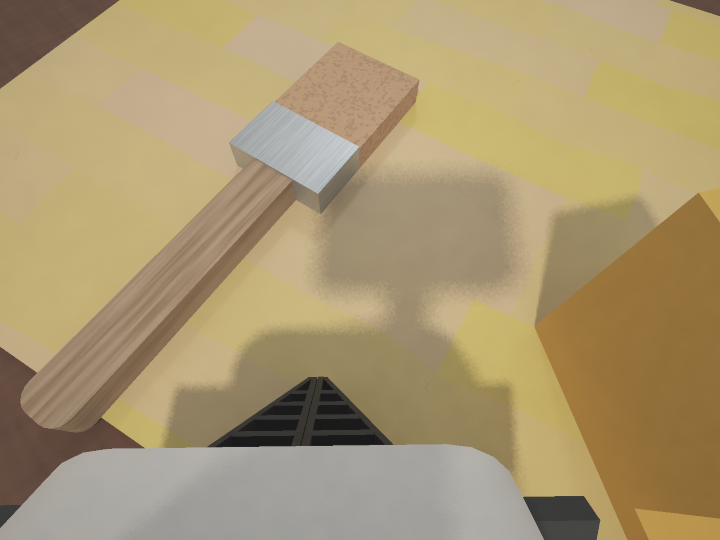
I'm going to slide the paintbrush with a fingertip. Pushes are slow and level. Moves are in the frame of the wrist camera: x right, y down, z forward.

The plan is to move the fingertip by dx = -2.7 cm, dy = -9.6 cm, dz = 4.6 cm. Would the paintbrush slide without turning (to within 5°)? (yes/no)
yes

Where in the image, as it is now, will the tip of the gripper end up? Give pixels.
[264, 120]

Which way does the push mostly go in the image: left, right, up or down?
up

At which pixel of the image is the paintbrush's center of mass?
[273, 180]

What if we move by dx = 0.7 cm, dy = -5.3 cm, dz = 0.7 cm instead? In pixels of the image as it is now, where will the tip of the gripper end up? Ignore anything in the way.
[341, 209]

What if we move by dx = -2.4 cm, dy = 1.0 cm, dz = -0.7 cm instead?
[229, 427]

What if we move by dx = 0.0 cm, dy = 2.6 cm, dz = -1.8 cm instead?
[311, 502]

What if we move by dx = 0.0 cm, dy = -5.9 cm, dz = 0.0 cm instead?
[318, 188]

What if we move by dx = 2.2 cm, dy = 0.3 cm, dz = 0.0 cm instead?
[391, 393]
